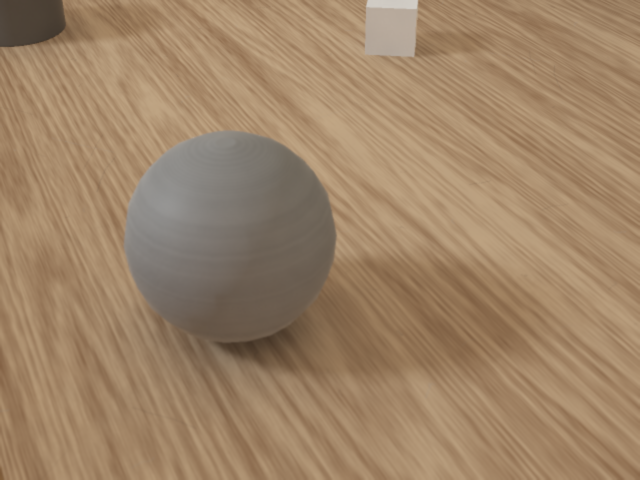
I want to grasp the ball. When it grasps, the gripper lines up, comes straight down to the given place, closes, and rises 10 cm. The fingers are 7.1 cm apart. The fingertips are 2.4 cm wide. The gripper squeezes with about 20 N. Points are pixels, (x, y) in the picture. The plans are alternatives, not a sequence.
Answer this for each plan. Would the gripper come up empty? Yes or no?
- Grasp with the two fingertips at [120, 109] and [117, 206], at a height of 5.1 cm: Yes
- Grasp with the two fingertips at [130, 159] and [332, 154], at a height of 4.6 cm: Yes
